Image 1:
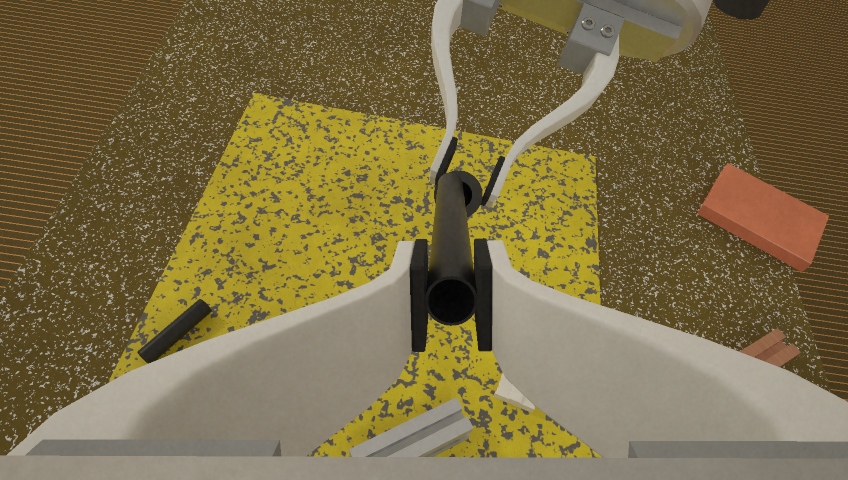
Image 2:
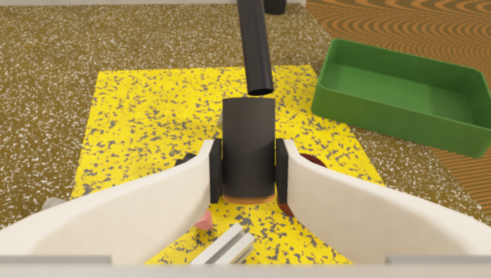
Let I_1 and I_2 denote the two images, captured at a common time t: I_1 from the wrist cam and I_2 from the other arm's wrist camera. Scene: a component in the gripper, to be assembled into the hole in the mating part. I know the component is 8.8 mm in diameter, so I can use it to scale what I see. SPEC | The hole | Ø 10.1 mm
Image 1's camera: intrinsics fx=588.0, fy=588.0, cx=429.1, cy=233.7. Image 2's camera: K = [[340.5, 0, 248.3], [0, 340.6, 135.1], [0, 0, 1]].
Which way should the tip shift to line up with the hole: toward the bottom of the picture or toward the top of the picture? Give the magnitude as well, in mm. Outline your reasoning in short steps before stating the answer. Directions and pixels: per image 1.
Tip at (450, 184), hole at (458, 194)
Gap along the axis ≈ 2.1 mm
Pushed straight in, it lands at (450, 184)
Its miss has a component of 10.1 px toward the top of the picture
Scale that way ≈ 2.79 px/mm
Offset = 10.1 / 2.79 = 3.6 mm
So: down, 3.6 mm
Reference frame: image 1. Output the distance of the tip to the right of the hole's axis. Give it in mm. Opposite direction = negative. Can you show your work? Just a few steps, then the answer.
Tip at (450, 184), hole at (458, 194)
Gap along the axis ≈ 2.1 mm
Pushed straight in, it lands at (450, 184)
Its miss has a component of 7.7 px to the left
Scale that way ≈ 2.78 px/mm
Offset = 7.7 / 2.78 = 2.8 mm
So: -2.8
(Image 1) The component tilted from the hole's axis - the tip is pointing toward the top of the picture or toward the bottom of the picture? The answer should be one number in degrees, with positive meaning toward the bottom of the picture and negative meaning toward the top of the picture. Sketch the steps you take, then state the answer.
Tip at (450, 184)
50 mm back along its center line: (450, 215)
If it were straight, that would be at (442, 180)
The difference has a component of 34.7 px toward the bottom of the picture
At about 3.67 px/mm, that's 34.7 / 3.67 = 9.5 mm
Its tail end leans asin(9.5 / 50) = 11° that way, so its tip points toward the top of the picture
So: -11
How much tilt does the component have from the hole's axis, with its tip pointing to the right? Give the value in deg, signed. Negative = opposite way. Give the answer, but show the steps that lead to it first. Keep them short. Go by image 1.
Tip at (450, 184)
50 mm back along its center line: (450, 215)
If it were straight, that would be at (442, 180)
The difference has a component of 8.0 px to the right
At about 3.66 px/mm, that's 8.0 / 3.66 = 2.2 mm
Its tail end leans asin(2.2 / 50) = 3° that way, so its tip points to the left
So: -3
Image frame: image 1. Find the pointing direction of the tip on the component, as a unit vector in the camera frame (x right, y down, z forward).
[0.03, -0.25, 0.97]
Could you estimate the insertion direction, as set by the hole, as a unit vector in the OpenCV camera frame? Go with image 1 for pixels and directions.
[0.08, -0.06, 1.00]
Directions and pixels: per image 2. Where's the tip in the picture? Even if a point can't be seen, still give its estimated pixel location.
(260, 92)
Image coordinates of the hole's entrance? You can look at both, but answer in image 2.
(248, 99)
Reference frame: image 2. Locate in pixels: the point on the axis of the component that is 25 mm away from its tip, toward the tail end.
(252, 20)
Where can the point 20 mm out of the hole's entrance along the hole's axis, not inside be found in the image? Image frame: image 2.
(248, 39)
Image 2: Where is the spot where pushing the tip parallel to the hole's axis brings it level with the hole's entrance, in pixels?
(260, 98)
